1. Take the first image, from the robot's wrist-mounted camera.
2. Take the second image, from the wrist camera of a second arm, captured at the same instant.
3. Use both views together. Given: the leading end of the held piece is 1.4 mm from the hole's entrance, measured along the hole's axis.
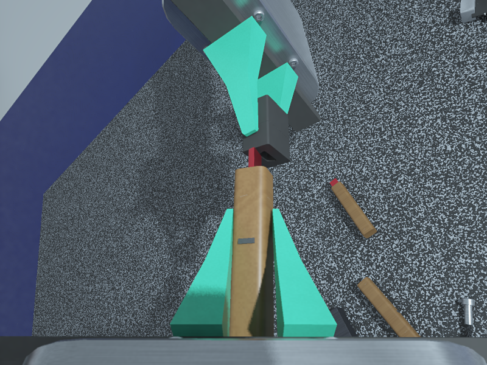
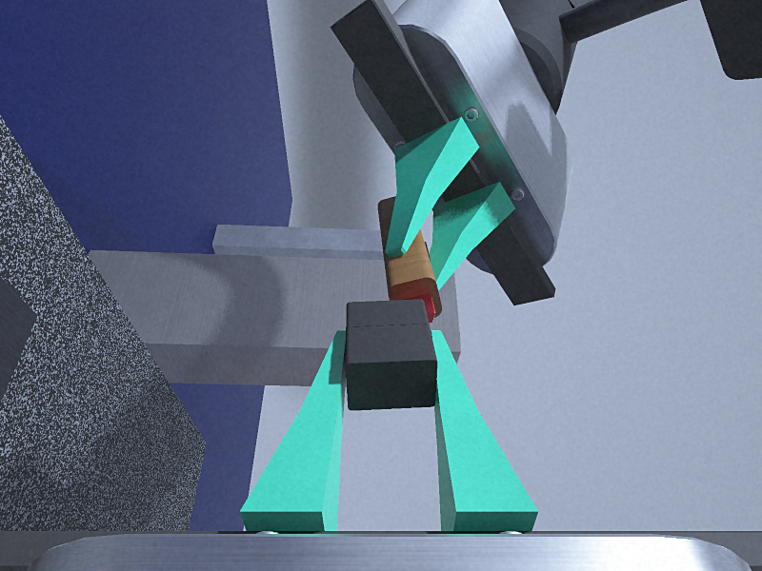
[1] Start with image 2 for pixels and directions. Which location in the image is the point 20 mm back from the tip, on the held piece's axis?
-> (411, 283)

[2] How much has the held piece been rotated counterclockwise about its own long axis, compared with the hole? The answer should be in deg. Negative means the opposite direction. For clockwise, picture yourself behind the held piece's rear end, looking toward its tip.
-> -13.2

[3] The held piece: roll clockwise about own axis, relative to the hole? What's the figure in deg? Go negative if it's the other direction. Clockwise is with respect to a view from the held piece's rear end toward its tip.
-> 13.2

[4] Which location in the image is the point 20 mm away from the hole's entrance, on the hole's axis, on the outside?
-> (381, 283)

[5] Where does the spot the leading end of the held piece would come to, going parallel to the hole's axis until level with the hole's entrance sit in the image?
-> (420, 323)

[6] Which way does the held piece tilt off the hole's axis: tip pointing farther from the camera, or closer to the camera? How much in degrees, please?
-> 1.4° closer

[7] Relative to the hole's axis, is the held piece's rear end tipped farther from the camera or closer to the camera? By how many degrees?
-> 1.4° farther

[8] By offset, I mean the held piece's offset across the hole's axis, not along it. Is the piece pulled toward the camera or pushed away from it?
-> pushed

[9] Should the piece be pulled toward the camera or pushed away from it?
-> pulled

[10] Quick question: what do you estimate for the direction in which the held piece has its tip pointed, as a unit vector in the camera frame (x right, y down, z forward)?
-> [0.06, 0.48, -0.88]

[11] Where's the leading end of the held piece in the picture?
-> (419, 320)

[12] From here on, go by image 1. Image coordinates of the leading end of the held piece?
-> (254, 152)

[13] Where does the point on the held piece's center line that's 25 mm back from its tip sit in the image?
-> (253, 210)

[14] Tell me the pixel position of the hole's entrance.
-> (267, 156)

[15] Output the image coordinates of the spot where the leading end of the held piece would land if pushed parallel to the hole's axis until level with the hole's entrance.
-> (254, 149)

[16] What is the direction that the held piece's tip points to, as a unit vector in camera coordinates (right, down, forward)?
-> [0.02, -0.92, 0.38]

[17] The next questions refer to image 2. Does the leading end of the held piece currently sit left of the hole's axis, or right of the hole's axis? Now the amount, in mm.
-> 8 mm right

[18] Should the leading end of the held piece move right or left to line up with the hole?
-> Left

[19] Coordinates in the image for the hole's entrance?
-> (385, 322)

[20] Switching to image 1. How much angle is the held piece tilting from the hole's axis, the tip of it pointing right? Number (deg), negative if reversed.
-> 1.2

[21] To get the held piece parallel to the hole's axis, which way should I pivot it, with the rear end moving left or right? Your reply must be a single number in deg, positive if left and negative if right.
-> -1.2
